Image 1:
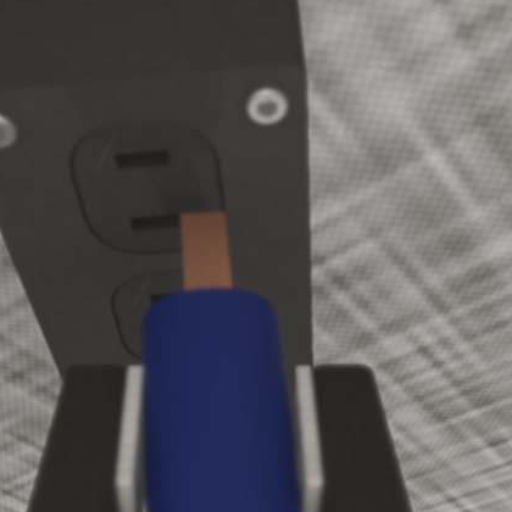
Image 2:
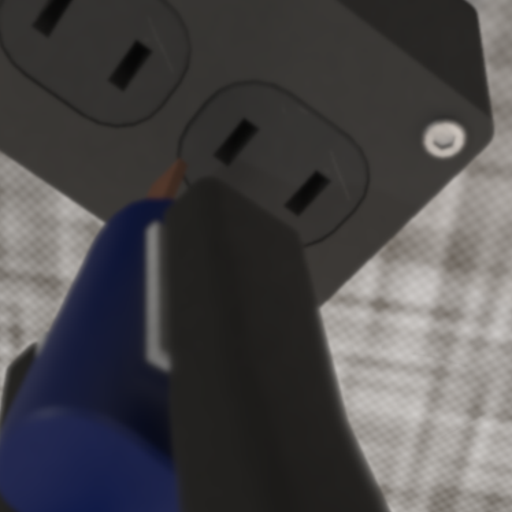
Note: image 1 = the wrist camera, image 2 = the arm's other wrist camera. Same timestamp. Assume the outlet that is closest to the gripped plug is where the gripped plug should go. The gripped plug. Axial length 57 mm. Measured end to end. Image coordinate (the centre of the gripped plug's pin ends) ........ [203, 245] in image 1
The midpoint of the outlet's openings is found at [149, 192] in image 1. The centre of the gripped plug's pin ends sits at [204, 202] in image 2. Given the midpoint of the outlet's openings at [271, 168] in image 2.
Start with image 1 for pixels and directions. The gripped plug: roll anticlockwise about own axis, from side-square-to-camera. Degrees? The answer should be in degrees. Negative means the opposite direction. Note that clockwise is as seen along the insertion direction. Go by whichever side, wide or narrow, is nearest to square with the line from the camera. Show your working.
Across its leading end, its midline runs from [181, 246] to [224, 244]
Square to the camera, that would run from [182, 246] to [224, 243]
So it's rolled about 2° clockwise
=> -2
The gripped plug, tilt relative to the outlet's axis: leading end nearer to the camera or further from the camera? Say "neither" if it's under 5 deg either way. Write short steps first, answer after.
If it were straight, the gripped plug would be seen about 47° from end-on
It's seen about 47° from end-on
Its back end leans 47 - 47 = 0°
=> neither
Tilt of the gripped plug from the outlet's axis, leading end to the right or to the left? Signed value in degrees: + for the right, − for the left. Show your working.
Leading end at [203, 245]
30 mm back along its center line: [215, 415]
If it were straight, that would be at [206, 416]
The difference has a component of 9.3 px to the right
At about 7.62 px/mm, that's 9.3 / 7.62 = 1.2 mm
Its back end leans asin(1.2 / 30) = 2° that way, so its leading end points to the left
=> -2
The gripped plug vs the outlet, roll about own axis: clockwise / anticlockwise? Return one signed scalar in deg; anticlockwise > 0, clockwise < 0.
-6
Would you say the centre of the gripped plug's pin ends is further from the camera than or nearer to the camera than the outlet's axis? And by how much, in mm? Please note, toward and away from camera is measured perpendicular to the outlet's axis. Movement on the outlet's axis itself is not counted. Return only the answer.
4.4 mm further
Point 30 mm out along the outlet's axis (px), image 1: [145, 356]
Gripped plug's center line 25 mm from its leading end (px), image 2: [166, 307]
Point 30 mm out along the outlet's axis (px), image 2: [244, 284]
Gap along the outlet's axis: 6.4 mm
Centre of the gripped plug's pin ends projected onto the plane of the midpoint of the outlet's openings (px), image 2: [211, 181]
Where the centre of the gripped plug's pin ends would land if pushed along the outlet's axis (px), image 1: [202, 214]
